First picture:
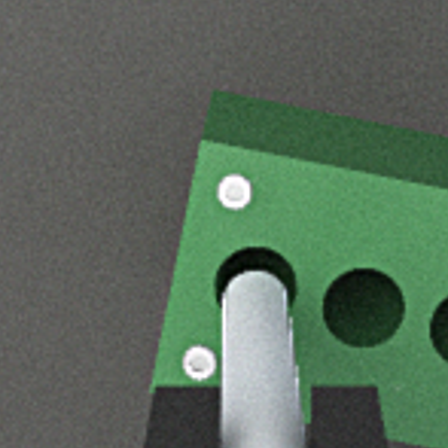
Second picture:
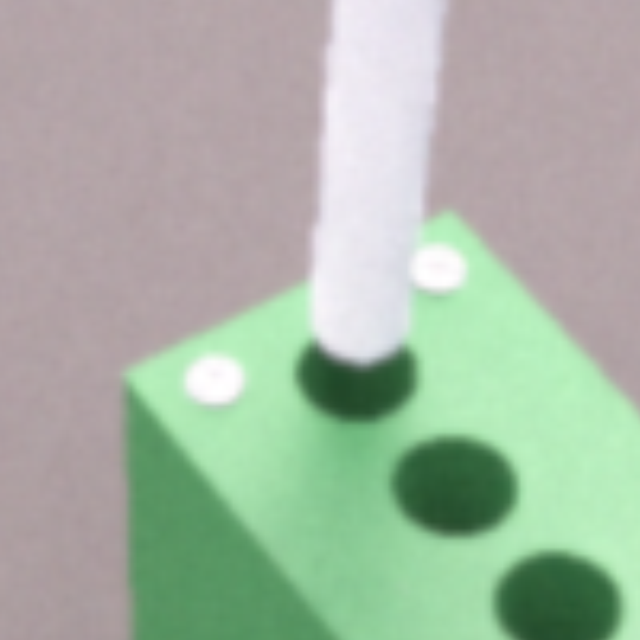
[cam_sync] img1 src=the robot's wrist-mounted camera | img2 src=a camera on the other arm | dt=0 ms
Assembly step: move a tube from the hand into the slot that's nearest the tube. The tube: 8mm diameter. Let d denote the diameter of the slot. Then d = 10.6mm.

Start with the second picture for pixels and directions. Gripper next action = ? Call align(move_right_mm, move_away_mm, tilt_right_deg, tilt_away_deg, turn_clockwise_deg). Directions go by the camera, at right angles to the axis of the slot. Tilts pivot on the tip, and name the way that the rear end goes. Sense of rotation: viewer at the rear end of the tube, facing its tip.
align(0.1, 0.0, -1, 1, 0)
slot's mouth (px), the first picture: [255, 286]
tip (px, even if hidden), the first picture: [255, 300]
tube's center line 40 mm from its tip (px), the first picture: [261, 411]
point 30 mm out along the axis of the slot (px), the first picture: [253, 360]
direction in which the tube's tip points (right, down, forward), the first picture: [-0.04, -0.13, 0.99]
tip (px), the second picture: [360, 326]
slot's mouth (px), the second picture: [357, 373]
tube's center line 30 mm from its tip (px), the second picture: [382, 75]
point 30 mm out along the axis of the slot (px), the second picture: [373, 127]
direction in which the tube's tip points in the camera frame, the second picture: [-0.08, 0.63, 0.77]
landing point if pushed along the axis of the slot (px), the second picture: [357, 373]
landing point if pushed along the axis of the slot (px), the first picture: [255, 287]
